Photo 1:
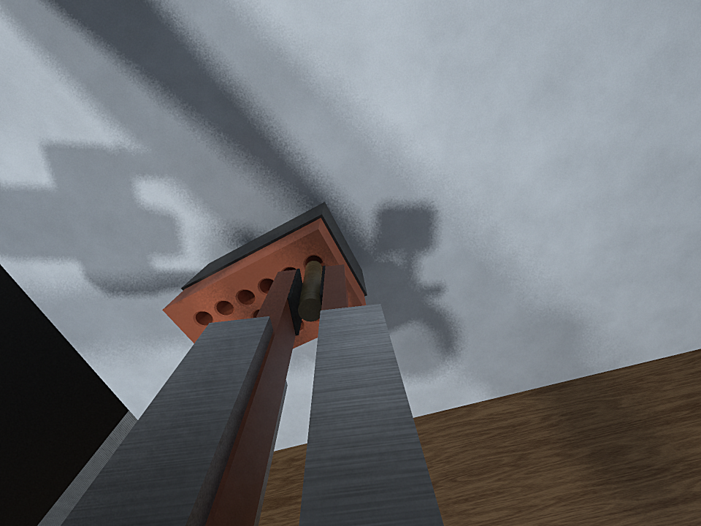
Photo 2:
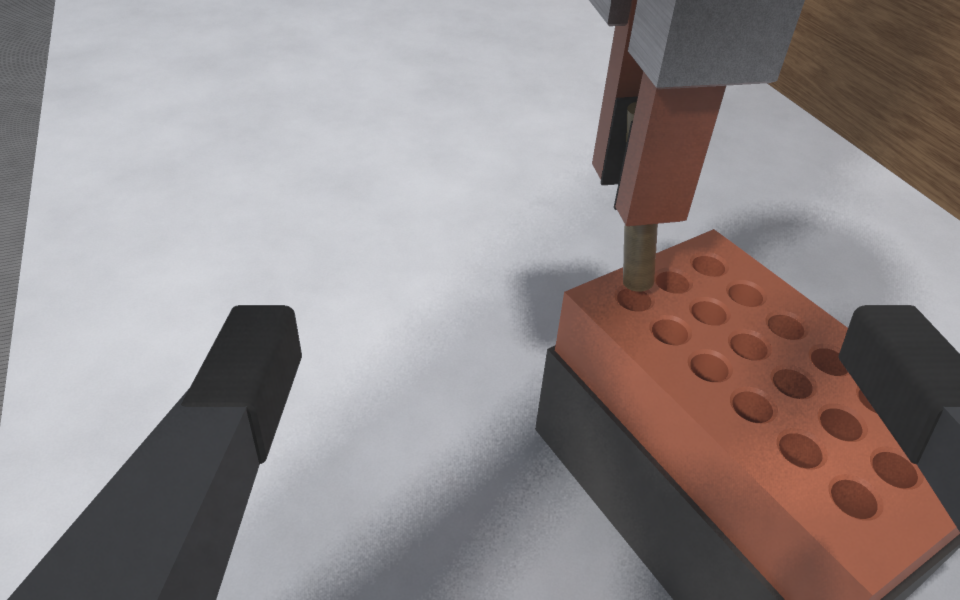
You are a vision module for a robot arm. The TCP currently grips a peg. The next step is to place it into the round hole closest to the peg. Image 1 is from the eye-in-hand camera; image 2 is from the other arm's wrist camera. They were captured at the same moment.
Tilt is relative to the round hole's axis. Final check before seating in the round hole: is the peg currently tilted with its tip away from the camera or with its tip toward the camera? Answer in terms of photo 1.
It is tilted with its tip 9° away from the camera.
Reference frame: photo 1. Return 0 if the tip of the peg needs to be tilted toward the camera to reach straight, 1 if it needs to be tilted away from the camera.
0
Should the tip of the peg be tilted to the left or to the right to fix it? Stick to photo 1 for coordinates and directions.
The tip should be tilted to the right.
